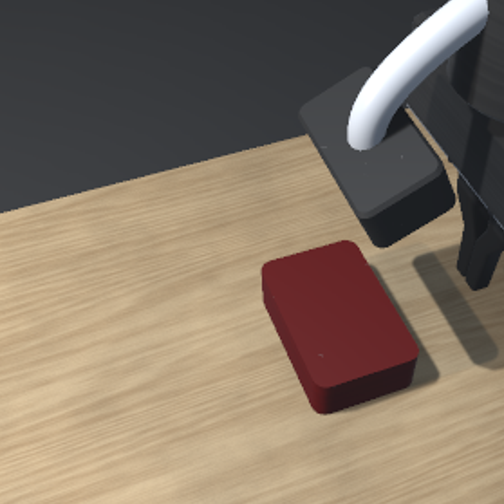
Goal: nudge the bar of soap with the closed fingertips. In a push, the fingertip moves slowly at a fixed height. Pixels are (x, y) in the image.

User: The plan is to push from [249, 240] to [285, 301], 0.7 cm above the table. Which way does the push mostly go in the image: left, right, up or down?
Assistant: down

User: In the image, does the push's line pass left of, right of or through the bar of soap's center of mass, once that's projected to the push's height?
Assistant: Left of it

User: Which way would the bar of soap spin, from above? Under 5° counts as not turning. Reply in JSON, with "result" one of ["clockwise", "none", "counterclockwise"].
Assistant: {"result": "counterclockwise"}
